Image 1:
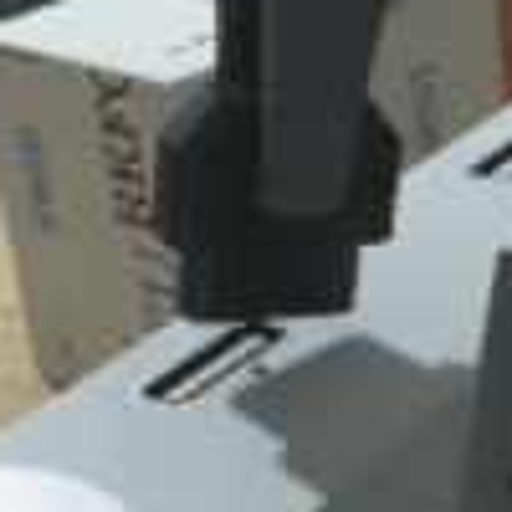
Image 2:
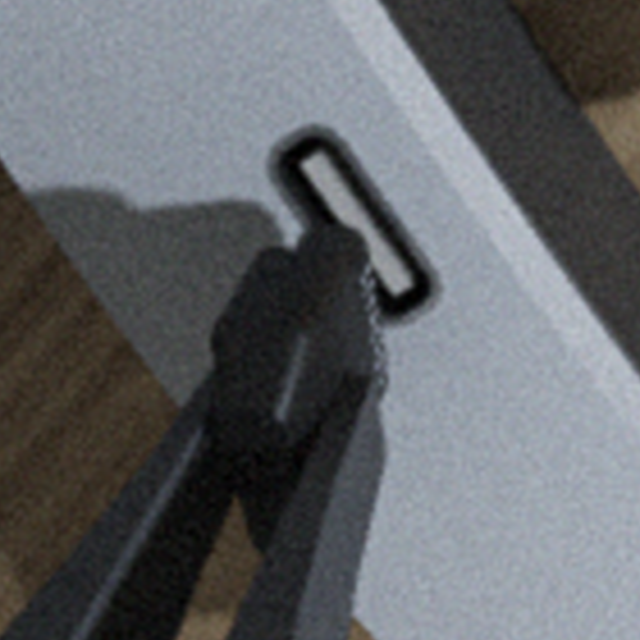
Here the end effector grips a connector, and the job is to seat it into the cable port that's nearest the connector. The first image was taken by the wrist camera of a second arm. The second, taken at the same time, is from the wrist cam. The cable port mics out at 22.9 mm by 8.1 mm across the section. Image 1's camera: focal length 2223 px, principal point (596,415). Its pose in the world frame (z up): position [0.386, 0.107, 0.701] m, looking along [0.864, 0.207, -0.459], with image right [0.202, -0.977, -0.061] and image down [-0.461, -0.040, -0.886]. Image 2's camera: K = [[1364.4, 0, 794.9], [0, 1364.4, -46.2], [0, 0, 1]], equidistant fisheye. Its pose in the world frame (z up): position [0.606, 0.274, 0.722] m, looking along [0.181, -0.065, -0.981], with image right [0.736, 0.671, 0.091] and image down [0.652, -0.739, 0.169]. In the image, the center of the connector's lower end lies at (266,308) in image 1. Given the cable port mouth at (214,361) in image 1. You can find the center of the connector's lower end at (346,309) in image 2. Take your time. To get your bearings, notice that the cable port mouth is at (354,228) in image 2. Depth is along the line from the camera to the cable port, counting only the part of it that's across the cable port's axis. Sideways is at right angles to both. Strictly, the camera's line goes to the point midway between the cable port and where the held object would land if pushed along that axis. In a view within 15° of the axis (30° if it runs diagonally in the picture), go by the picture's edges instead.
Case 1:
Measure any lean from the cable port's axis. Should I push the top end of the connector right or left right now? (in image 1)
Left

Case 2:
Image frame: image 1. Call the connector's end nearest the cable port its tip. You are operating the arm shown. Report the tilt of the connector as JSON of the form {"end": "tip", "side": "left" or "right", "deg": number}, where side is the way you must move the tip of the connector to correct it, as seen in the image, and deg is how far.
{"end": "tip", "side": "right", "deg": 12.4}

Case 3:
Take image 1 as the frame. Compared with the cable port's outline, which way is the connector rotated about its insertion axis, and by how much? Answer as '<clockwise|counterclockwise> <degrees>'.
clockwise 31.7

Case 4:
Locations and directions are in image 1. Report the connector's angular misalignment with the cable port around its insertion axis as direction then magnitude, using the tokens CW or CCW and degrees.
CW 31.7

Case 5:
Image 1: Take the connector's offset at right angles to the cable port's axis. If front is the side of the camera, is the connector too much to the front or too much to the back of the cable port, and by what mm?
Too much to the back, 1.9 mm.

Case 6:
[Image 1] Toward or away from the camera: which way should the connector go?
Toward the camera
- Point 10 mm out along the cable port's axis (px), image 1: (203,287)
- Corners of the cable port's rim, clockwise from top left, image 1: (129,395), (243,320), (295,329), (183,407)
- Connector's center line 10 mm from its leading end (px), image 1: (273,233)
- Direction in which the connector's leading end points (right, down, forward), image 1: [-0.15, 0.89, 0.43]
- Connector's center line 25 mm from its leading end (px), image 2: (277,462)
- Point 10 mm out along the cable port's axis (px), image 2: (333,263)
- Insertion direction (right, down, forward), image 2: [-0.09, -0.17, 0.98]
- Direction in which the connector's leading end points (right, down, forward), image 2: [-0.01, -0.36, 0.93]
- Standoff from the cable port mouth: 5.3 mm
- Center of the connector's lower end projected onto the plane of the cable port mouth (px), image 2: (356,290)
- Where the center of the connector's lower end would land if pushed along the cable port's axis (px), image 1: (271,347)

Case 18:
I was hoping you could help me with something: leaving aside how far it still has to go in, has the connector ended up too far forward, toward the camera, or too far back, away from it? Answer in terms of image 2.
back

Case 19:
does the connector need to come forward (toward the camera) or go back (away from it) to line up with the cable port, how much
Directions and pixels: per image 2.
forward, 6.6 mm
